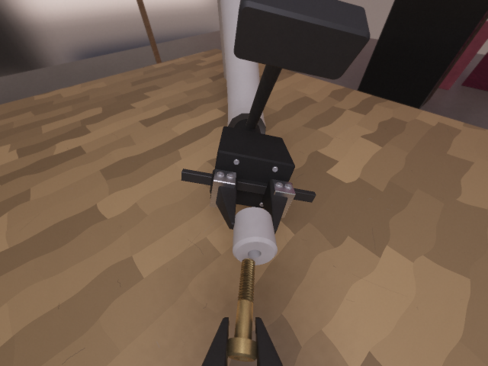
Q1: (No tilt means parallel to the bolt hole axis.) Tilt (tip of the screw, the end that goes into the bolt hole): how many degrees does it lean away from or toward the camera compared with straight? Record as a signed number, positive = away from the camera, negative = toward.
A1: -3.6°

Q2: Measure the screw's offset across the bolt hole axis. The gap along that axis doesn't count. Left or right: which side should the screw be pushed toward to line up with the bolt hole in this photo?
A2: right

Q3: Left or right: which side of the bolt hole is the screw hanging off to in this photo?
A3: left

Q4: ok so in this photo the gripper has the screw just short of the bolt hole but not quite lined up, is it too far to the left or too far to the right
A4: too far to the left

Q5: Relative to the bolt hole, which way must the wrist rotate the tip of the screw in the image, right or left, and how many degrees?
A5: Left, 6.1 degrees

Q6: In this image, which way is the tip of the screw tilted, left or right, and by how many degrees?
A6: Right, 6.1 degrees

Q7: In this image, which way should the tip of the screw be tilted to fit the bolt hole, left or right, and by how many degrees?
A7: Left, 6.1 degrees
